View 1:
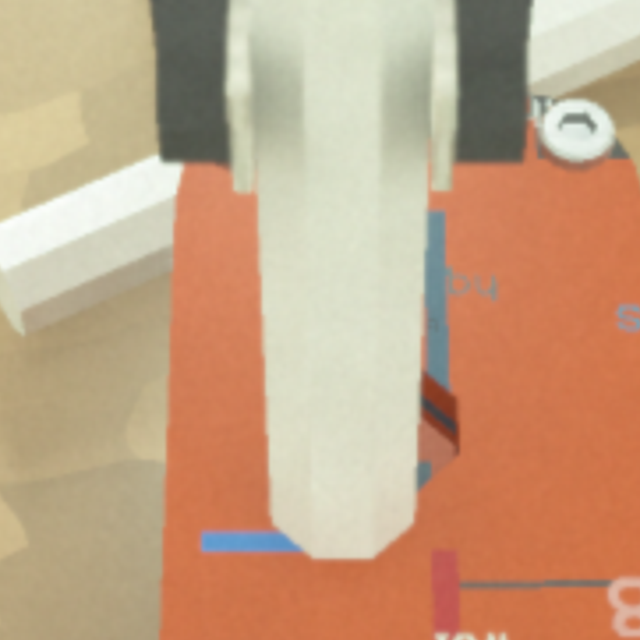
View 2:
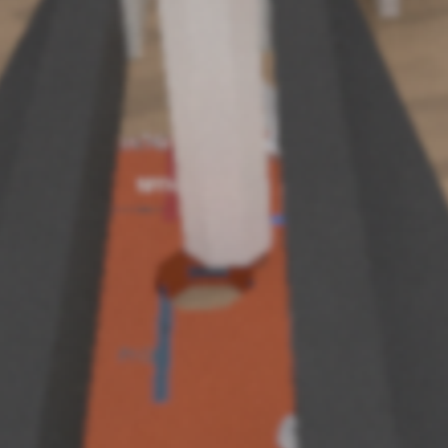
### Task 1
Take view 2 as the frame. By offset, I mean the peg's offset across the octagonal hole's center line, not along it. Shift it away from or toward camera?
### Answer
Toward

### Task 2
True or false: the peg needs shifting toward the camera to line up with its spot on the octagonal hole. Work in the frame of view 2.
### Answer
True

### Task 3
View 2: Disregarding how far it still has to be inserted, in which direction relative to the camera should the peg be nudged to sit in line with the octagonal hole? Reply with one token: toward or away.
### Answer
toward

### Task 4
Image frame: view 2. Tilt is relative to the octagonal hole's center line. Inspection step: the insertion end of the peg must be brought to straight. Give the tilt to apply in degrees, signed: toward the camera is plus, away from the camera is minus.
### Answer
5°

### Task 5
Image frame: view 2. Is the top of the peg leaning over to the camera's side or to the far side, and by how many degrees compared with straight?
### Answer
To the camera's side, 5 degrees.

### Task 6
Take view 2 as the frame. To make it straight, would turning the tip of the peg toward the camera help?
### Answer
Yes

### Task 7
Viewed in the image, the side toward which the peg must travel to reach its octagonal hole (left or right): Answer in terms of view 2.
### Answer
Left

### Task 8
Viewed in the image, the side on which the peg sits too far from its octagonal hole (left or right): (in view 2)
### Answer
Right
